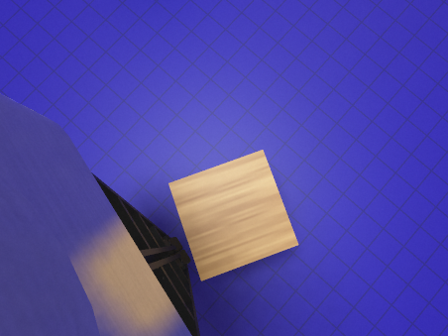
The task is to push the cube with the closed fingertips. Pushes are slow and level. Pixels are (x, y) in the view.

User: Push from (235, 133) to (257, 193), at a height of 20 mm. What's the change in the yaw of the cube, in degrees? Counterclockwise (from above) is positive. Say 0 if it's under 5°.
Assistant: -29
